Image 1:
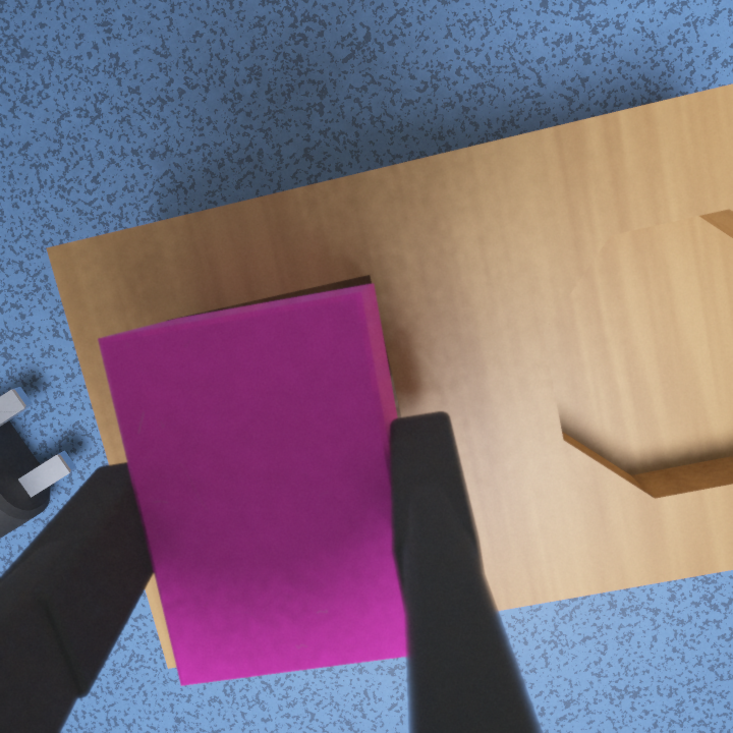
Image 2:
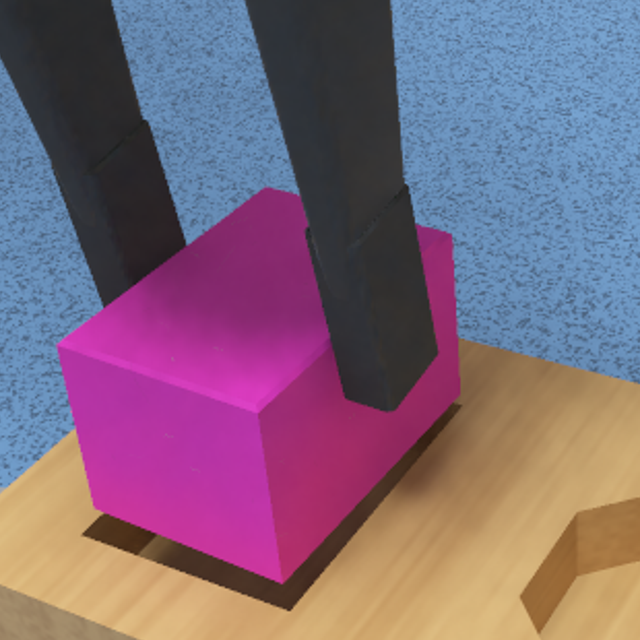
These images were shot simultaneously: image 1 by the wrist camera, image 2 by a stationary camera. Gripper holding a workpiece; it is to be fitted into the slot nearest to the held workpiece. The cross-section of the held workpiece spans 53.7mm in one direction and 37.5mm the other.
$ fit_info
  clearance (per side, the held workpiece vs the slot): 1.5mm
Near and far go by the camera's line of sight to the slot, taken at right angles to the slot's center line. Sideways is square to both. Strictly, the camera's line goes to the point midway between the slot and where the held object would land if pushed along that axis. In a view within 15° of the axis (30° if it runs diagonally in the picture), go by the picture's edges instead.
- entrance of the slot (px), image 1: (301, 438)
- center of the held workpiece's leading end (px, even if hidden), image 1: (302, 438)
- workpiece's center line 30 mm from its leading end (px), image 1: (270, 493)
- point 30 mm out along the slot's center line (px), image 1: (269, 491)
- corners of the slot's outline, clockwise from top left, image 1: (166, 320), (369, 274), (431, 553), (238, 588)
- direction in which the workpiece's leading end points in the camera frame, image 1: [0.06, -0.16, 0.99]
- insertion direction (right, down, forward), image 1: [0.06, -0.16, 0.99]
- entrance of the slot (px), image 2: (279, 467)
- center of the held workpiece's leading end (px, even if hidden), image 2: (284, 452)
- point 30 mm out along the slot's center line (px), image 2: (258, 319)
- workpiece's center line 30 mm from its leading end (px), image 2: (264, 303)
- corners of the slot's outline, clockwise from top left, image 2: (80, 535), (271, 352), (463, 405), (290, 611)
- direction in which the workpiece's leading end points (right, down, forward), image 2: [0.07, 0.82, 0.56]
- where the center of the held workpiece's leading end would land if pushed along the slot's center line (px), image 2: (286, 466)
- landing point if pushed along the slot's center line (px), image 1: (305, 434)

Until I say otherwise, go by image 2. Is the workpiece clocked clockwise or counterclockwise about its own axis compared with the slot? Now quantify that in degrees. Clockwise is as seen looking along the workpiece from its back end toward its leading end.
clockwise, 2°
